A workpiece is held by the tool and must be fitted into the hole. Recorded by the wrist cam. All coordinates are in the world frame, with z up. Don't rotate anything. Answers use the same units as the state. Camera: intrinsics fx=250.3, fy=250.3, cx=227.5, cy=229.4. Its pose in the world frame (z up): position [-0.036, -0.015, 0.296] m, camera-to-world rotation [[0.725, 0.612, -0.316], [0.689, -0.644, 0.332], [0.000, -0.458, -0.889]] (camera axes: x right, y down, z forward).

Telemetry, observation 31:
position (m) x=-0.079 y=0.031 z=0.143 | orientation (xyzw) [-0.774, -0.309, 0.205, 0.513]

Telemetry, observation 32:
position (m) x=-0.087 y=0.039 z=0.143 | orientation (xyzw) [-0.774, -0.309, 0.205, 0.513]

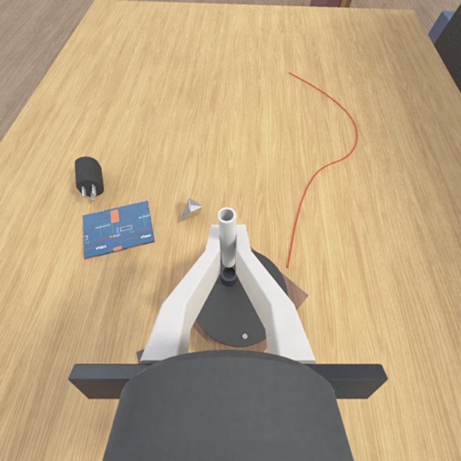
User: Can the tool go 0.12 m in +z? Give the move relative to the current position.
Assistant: x=0.000 y=0.000 z=0.120

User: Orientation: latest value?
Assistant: [-0.774, -0.309, 0.205, 0.513]

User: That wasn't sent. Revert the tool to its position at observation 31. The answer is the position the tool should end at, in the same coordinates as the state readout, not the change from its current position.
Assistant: x=-0.079 y=0.031 z=0.143

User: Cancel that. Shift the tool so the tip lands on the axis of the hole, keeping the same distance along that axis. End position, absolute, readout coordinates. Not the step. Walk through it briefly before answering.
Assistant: Now at x=-0.087 y=0.039 z=0.143
Move by x=0.000 y=0.001 z=0.000
x: -0.087 + 0.000 = -0.087
y: 0.039 + 0.001 = 0.040
z: 0.143 + 0.000 = 0.143
Final answer: x=-0.087 y=0.040 z=0.143
